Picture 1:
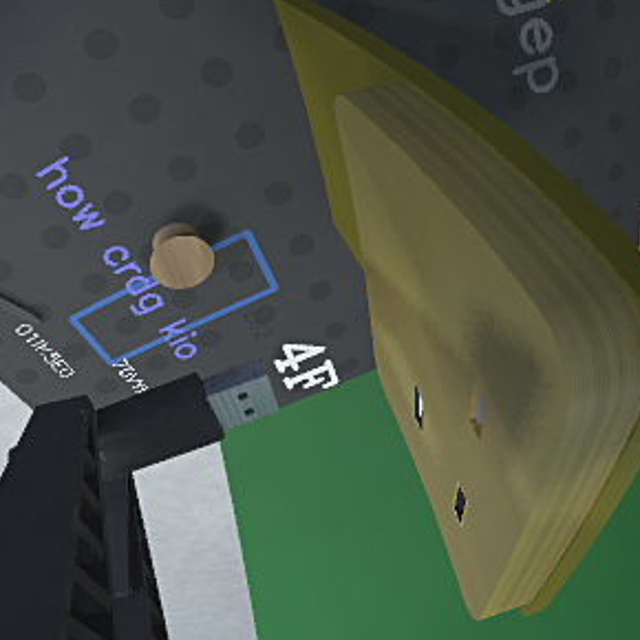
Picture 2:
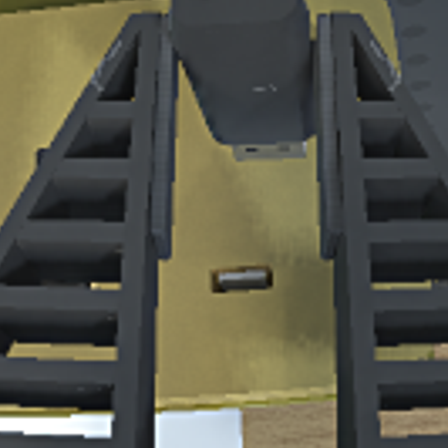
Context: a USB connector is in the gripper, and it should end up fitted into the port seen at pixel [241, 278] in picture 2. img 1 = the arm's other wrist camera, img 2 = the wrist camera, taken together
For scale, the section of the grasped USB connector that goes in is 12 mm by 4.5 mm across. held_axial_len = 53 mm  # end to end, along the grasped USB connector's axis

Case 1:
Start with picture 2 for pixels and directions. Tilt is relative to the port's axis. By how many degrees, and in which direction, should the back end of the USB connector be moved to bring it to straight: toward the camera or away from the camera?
2°, away from the camera
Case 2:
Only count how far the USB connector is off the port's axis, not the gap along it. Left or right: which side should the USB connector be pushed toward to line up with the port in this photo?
left
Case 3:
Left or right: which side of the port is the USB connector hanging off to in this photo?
right
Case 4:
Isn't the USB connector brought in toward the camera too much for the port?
No
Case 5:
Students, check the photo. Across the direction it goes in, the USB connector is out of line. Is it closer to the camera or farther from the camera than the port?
Farther
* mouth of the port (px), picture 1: (477, 411)
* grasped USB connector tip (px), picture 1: (271, 384)
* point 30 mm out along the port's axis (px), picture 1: (333, 456)
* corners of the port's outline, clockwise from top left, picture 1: (474, 379), (486, 401), (479, 440), (469, 420)
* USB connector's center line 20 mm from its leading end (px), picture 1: (173, 420)
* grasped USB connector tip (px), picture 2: (270, 147)
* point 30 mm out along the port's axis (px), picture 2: (225, 238)
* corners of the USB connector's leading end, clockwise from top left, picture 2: (235, 136), (305, 133), (306, 158), (235, 161)
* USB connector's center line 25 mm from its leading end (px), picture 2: (256, 89)
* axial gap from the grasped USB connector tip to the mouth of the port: 37.3 mm
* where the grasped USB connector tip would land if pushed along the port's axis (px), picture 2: (281, 214)
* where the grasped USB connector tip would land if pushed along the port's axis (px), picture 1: (451, 328)
